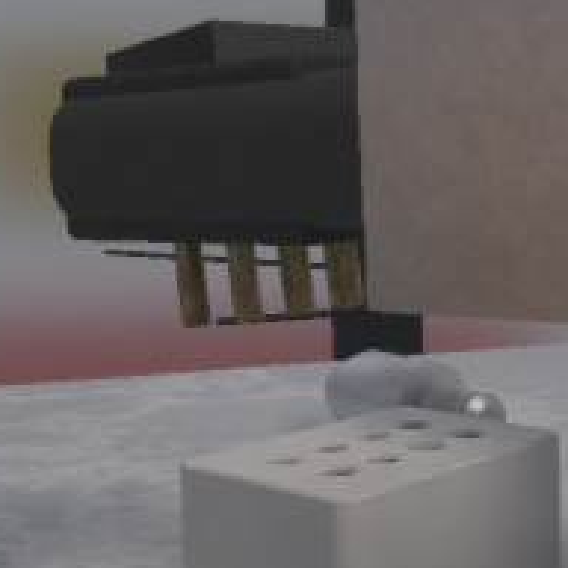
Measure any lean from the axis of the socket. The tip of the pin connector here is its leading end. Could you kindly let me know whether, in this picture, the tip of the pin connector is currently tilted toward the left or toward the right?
The tip is tilted toward the right.
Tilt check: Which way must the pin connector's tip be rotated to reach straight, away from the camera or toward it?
The tip must be rotated 6° away from the camera.
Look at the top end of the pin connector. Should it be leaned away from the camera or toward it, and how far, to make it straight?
Toward the camera, 6 degrees
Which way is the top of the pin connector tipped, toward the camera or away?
away
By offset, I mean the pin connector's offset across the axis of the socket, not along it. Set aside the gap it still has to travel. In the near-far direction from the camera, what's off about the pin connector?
It's too near the camera.
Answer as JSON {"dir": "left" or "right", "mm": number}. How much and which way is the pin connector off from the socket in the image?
{"dir": "left", "mm": 8.4}
